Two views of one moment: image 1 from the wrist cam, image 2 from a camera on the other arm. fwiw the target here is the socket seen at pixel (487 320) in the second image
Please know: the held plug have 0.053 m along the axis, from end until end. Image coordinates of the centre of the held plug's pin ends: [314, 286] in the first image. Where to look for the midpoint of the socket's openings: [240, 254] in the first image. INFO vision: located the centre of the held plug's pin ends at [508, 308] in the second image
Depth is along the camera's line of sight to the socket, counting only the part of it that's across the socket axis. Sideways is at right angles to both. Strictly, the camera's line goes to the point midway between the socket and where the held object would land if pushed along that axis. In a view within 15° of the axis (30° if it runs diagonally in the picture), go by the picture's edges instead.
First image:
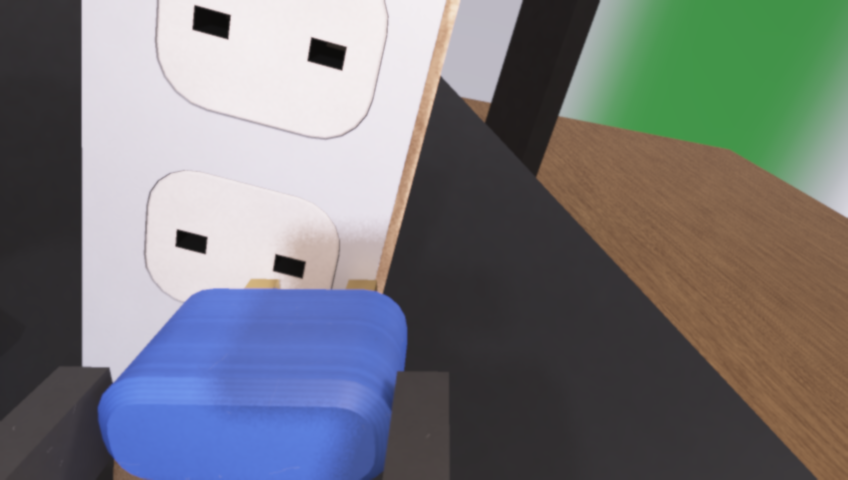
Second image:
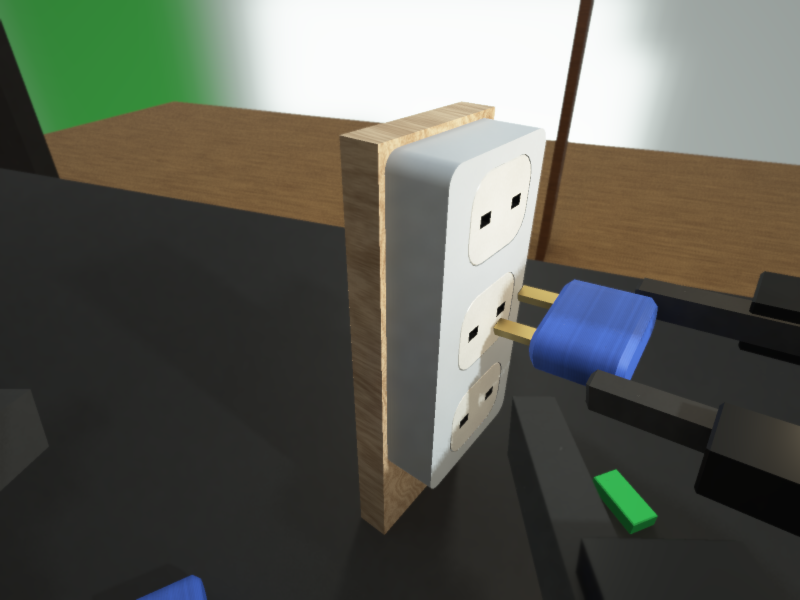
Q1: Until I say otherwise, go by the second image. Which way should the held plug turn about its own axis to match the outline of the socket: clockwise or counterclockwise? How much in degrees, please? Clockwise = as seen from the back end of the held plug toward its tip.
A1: Clockwise, 15°
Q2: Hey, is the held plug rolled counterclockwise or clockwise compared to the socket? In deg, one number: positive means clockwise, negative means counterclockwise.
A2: -15
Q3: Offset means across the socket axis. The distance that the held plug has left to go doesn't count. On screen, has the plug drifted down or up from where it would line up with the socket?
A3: Up
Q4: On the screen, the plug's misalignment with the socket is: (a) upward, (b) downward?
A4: (a) upward
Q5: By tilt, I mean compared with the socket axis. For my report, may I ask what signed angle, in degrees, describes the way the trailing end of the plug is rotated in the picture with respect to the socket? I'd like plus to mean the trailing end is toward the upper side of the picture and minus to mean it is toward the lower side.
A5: +5°
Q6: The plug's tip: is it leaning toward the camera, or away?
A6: away
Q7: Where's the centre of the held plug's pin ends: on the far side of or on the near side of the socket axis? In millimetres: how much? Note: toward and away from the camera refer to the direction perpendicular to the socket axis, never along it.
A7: Far side, 15.9 mm
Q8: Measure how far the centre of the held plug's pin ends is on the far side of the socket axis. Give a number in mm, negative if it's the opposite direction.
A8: 15.9
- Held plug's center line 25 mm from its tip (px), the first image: [288, 343]
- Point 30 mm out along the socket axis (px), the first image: [185, 331]
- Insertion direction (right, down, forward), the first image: [0.06, -0.45, 0.89]
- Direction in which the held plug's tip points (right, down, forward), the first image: [0.03, -0.36, 0.93]
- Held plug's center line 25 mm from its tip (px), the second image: [565, 325]
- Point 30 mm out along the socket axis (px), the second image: [558, 350]
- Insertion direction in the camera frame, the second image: [-0.79, -0.33, 0.51]
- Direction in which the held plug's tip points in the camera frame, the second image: [-0.79, -0.25, 0.56]
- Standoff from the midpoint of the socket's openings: 0.7 mm
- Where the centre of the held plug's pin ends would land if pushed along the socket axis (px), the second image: [507, 308]
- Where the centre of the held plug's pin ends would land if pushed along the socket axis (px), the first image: [315, 284]
